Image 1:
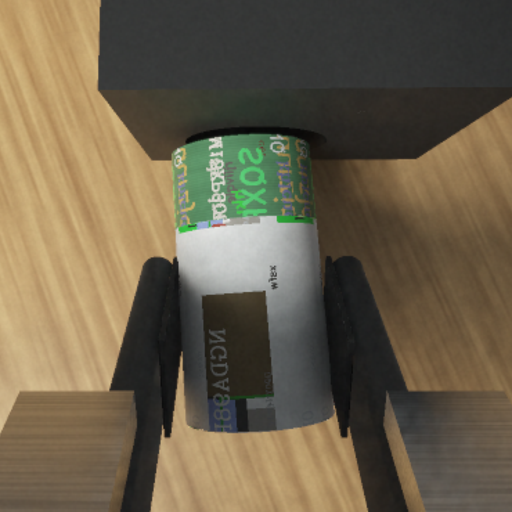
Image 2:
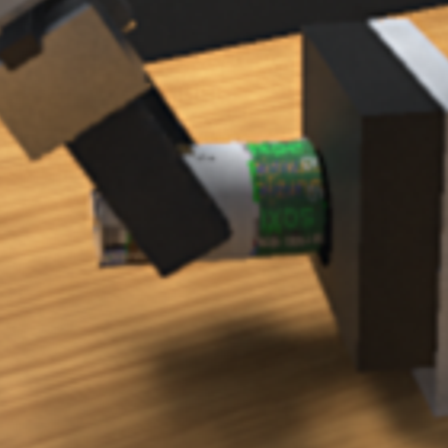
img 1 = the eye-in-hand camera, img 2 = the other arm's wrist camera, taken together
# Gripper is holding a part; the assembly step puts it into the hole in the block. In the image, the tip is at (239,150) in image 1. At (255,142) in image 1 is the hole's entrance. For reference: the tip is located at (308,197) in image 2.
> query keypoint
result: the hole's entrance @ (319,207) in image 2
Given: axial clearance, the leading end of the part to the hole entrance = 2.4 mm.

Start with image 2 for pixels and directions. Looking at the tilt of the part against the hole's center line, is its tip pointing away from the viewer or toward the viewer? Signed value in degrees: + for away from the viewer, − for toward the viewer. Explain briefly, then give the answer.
If it were straight, the part would be seen about 80° from end-on
It's seen about 75° from end-on
Its rear end leans 80 - 75 = 5° toward the viewer, so its tip points away from the viewer
So: +5
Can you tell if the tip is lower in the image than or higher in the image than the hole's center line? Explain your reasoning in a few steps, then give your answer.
Tip at (308,197), hole at (319,207)
Gap along the axis ≈ 2.4 mm
Pushed straight in, it lands at (317,196)
Its miss has a component of 10.8 px toward the top of the picture
Scale that way ≈ 3.56 px/mm
Offset = 10.8 / 3.56 = 3.0 mm
So: higher
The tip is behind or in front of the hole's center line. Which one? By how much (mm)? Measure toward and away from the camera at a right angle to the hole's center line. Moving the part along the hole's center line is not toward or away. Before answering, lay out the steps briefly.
Image 2: tip at (308,197), hole at (319,207)
Image 1: tip at (239,150), hole at (255,142)
Let g be the gap along the axis, d the offset away from image 2's camera, and s the offset downward in image 2
s ≈ -3.0 mm
In image 2 it looks 2.8 mm out along the axis: 0.98 g + 0.19 d = 2.8
In image 1 it looks -3.8 mm across the axis (right is positive): -0.91 d + 0.41 s = -3.8
Solving: g = 2.3 mm, d = 2.8 mm
So: 2.8 mm behind
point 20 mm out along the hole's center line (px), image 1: (256,224)
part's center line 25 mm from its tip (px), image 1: (247,255)
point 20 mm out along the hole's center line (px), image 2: (249,211)
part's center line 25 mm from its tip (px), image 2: (222,202)
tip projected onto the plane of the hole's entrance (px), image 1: (239,141)
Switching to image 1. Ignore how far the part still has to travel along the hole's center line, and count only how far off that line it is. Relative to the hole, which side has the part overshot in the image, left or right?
Left
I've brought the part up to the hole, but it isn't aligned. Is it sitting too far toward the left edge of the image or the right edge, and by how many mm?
The left edge, 3.8 mm
